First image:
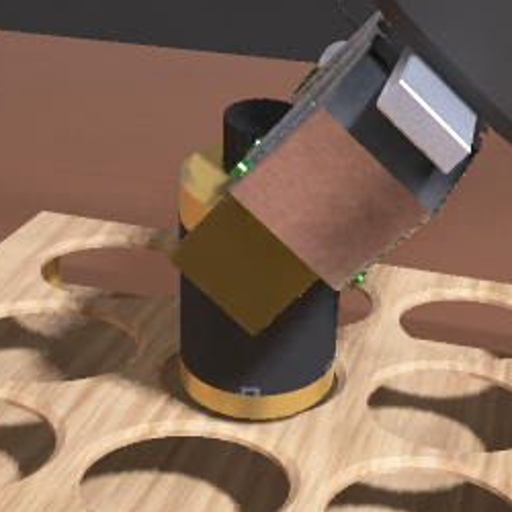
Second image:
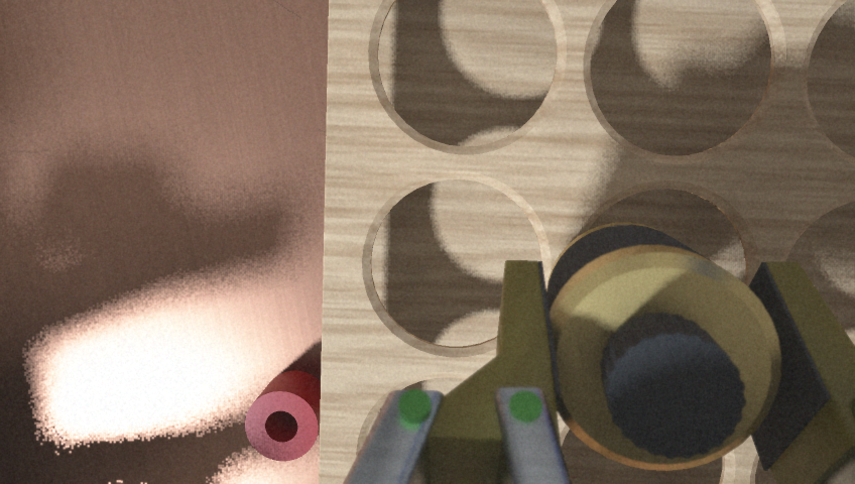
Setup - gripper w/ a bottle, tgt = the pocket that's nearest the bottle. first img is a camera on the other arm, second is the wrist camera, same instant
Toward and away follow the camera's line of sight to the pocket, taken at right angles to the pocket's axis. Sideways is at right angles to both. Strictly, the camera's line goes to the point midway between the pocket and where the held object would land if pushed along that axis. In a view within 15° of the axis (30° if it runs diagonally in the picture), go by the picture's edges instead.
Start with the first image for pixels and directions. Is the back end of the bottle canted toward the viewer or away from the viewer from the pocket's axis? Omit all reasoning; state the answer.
toward
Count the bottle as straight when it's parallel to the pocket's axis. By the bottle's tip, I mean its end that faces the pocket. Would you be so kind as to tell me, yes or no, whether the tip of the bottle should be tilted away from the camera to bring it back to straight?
No
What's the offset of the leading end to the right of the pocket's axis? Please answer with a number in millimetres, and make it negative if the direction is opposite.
1.7
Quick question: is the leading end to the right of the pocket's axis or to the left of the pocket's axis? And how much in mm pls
1.7 mm right
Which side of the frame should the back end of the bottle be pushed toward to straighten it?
Right
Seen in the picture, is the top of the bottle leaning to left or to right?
left
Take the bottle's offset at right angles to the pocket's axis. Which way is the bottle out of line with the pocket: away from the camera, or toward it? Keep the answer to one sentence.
It is out of line toward the camera.
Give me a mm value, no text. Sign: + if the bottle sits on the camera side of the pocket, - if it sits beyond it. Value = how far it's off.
11.3
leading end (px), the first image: [257, 378]
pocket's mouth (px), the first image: [250, 370]
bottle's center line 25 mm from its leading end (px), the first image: [260, 288]
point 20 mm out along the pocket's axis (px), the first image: [256, 295]
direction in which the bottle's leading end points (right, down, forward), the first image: [-0.12, 0.85, 0.52]
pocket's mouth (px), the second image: [662, 276]
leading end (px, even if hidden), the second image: [621, 294]
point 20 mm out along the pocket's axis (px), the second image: [695, 293]
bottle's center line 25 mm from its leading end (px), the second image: [634, 319]
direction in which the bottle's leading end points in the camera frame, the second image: [0.20, -0.14, 0.97]
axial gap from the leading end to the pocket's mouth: 3.8 mm
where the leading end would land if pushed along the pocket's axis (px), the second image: [616, 291]
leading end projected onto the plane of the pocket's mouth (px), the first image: [256, 393]
